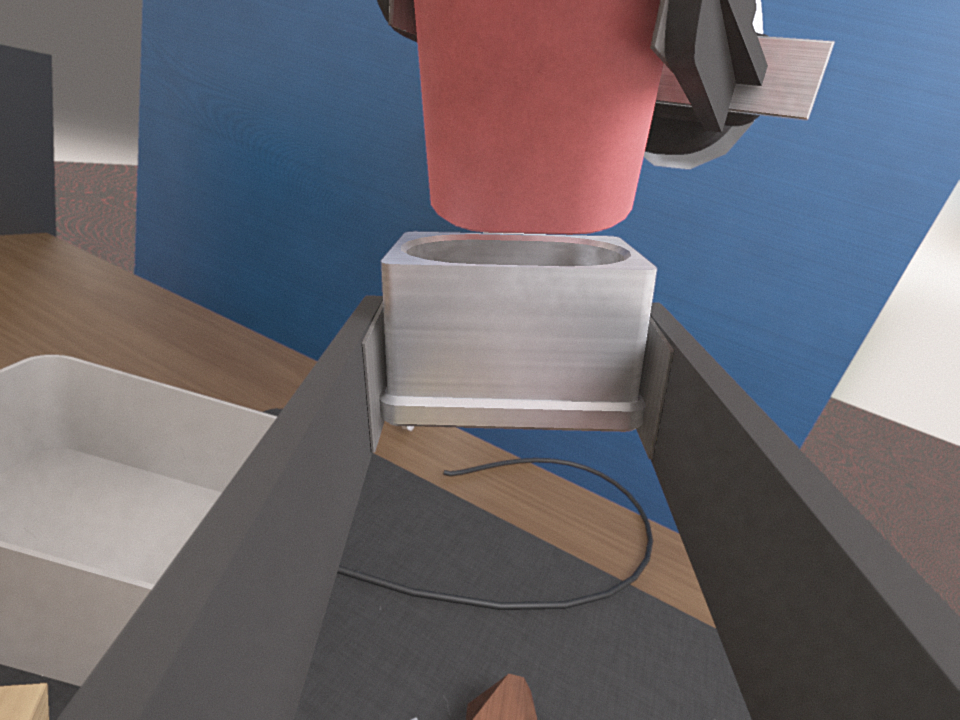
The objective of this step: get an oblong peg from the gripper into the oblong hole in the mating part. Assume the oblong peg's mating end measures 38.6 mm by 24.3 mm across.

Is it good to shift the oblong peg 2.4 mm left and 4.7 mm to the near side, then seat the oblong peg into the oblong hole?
Not yet. Swing the oblong peg's rear end 25 deg to the far side, pivoting on its tip. Then make that move, and guide it straight in.
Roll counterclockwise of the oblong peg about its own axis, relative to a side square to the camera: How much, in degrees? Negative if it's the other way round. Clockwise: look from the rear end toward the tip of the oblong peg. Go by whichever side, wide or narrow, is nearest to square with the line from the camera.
+3
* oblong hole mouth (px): (515, 248)
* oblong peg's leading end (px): (530, 200)
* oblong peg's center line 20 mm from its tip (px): (537, 94)
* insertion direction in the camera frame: [-0.02, 0.92, 0.38]
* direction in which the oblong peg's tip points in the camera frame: [0.01, 0.68, 0.74]
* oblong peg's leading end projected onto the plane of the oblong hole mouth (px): (527, 244)
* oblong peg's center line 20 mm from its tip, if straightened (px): (536, 85)
